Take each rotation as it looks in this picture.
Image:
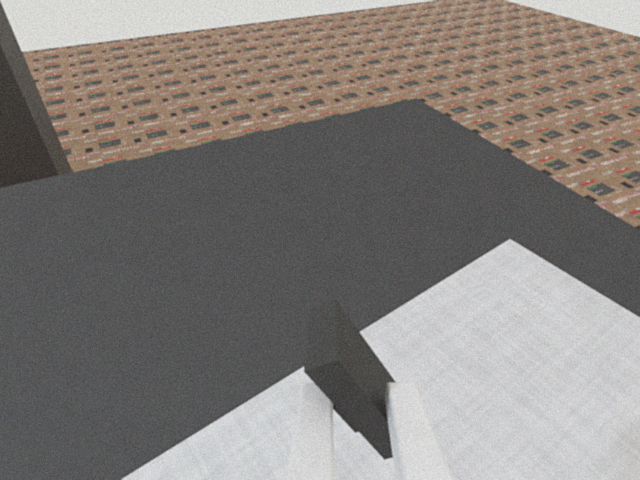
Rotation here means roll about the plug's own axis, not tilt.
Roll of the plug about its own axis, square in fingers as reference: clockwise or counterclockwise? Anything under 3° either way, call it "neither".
Counterclockwise
